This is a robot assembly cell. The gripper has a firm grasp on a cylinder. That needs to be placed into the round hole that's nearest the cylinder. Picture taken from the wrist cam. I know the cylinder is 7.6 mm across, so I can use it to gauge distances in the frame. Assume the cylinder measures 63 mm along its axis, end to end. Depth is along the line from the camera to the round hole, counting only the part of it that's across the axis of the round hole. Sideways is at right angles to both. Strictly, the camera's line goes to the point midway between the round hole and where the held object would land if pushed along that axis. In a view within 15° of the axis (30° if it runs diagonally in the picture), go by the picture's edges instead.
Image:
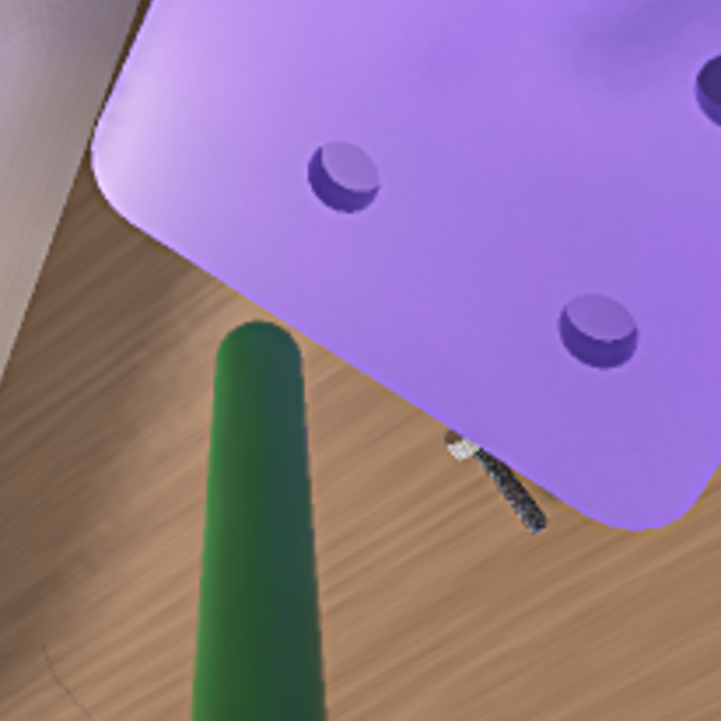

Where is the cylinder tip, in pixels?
(258, 364)
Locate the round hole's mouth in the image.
(343, 177)
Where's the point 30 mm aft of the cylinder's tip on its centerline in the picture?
(258, 591)
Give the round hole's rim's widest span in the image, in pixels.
76 px
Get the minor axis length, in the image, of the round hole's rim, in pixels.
66 px
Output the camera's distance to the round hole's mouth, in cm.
15.7 cm
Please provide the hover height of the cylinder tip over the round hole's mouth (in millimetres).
35.4 mm
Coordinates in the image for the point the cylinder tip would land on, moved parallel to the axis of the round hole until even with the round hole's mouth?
(361, 185)
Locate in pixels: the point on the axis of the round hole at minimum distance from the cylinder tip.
(236, 352)
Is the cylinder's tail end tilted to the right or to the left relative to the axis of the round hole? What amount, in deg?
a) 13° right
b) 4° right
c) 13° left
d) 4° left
a
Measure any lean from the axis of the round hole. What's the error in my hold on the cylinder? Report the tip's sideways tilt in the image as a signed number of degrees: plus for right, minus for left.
-13°
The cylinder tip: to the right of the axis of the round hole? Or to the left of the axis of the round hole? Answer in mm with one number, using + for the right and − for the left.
2.1
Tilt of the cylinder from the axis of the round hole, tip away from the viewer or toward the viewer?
Away
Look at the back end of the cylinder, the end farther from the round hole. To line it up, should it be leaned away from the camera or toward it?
Away
